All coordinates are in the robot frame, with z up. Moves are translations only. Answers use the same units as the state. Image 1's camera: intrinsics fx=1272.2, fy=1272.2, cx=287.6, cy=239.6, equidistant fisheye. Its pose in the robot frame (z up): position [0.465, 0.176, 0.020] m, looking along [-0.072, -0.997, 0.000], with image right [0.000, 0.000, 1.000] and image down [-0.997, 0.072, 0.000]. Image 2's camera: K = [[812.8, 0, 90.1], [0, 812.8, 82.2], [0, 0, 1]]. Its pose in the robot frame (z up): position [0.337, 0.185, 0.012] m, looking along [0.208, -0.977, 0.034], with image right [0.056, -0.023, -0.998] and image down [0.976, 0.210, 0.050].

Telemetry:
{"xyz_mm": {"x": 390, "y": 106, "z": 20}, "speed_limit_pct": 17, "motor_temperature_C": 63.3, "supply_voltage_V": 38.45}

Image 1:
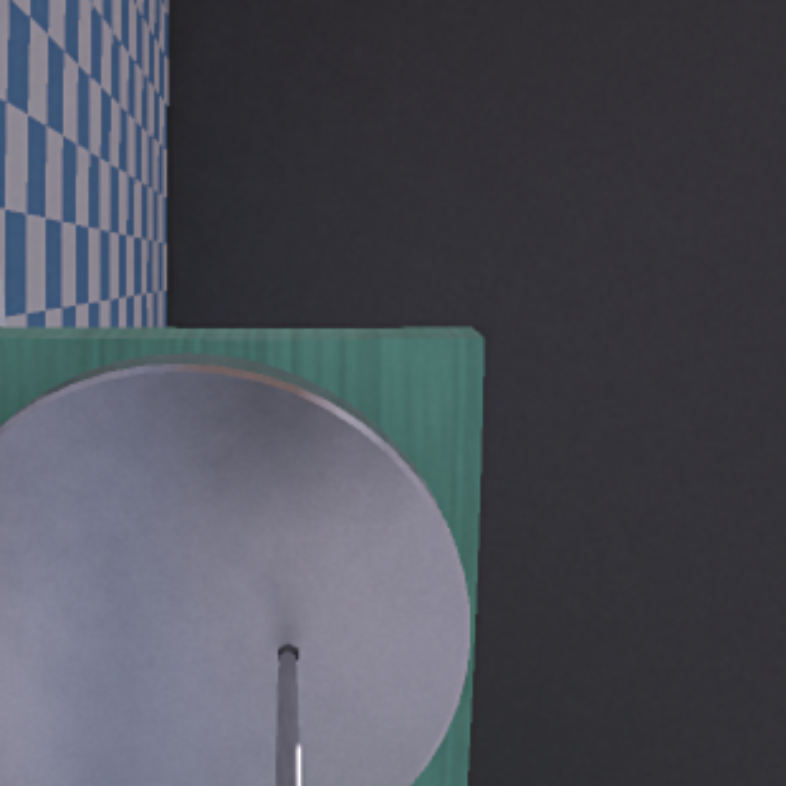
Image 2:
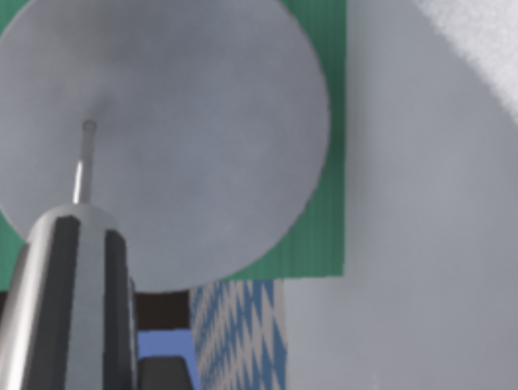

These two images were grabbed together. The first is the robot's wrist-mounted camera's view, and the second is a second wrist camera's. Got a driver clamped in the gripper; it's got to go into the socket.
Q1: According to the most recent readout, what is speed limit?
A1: 17%
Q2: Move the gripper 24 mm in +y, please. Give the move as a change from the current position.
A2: {"x": 0, "y": 24, "z": 0}
